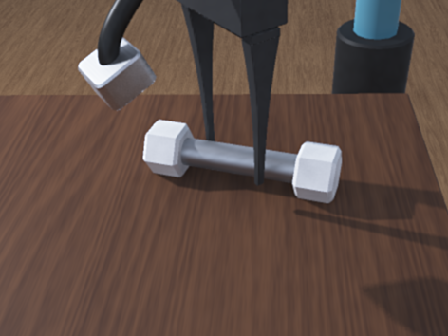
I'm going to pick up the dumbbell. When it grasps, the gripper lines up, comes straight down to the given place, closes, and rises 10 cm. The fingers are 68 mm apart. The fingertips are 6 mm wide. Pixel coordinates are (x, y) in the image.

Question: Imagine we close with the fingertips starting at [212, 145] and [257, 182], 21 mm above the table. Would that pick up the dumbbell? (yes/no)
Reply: no
